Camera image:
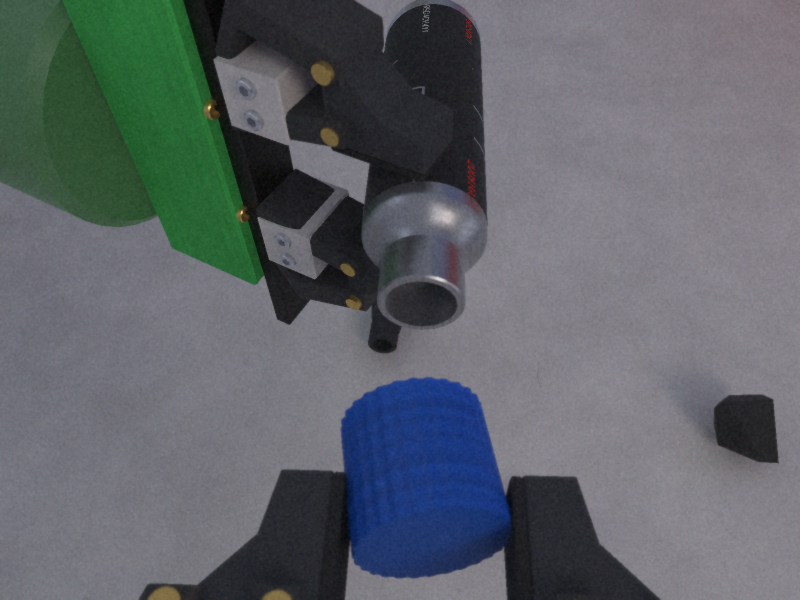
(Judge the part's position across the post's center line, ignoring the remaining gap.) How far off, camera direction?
7 mm too close to the camera.

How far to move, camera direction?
7 mm away from the camera.

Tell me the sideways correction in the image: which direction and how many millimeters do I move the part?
Right, 1 mm

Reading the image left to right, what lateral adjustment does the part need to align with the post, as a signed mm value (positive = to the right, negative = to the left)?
+1 mm

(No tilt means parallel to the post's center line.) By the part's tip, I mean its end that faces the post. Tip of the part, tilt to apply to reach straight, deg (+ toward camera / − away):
5°

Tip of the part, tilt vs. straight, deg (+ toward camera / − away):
-5°

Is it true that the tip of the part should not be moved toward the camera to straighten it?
No

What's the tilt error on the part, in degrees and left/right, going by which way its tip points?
11° left
